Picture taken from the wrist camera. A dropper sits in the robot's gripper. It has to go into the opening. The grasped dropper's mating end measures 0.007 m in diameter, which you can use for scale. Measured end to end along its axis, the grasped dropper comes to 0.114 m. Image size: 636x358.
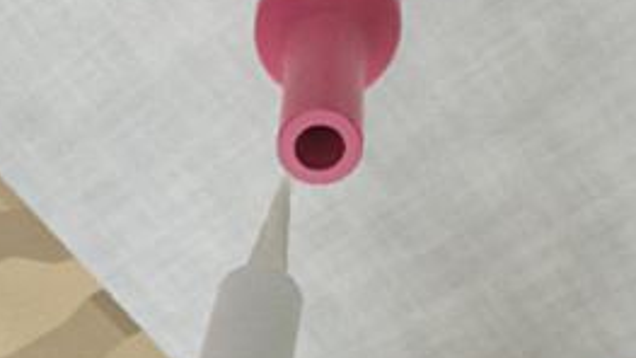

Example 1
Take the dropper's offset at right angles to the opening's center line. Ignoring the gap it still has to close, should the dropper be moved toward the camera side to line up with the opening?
No

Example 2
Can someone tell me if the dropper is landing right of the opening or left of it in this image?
It's landing left of it.

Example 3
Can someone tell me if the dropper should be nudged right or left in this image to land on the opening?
It should be nudged right.

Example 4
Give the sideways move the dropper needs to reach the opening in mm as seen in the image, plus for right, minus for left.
+4.8 mm

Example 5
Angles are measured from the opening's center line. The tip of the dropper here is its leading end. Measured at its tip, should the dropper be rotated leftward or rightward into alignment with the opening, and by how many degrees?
Leftward, 3°

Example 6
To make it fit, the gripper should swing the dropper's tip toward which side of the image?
Left
